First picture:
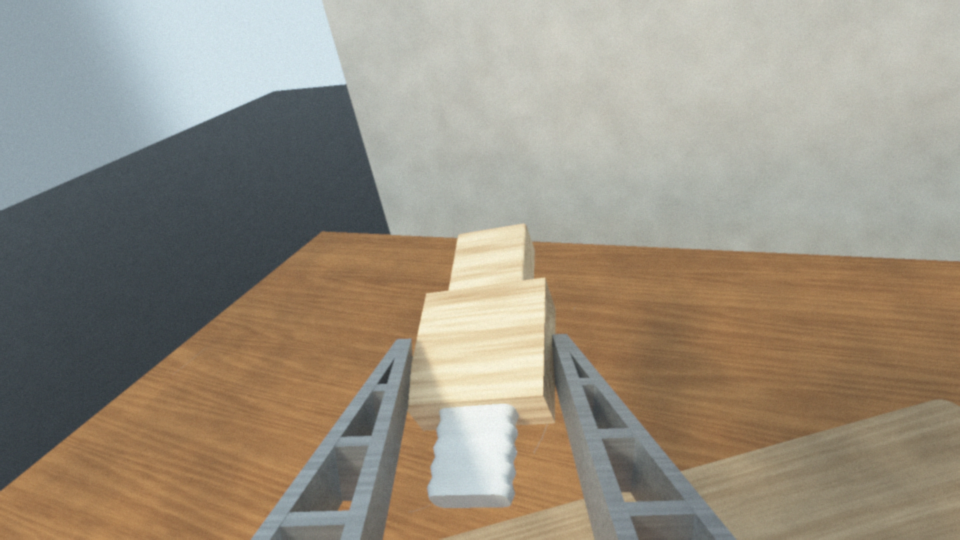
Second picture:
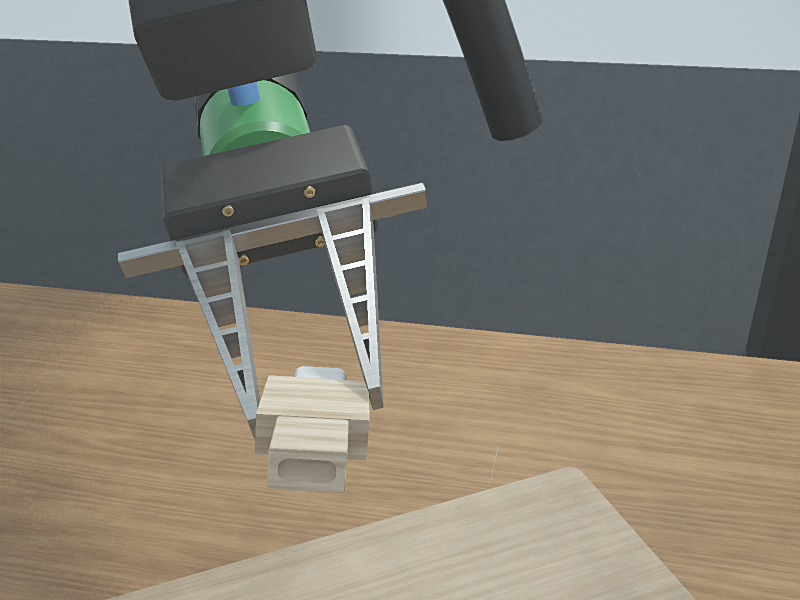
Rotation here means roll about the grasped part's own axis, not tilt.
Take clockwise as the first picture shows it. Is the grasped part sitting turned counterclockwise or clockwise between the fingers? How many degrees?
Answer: counterclockwise, 16 degrees
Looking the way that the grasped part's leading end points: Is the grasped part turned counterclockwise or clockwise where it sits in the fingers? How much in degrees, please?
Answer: counterclockwise, 16 degrees
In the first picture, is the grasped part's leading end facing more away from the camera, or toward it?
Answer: away
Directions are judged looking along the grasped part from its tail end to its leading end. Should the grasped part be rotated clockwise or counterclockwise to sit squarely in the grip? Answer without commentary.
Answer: clockwise
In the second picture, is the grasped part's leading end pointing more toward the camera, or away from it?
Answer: toward
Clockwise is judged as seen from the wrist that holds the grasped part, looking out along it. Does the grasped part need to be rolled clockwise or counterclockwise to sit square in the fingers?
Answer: clockwise
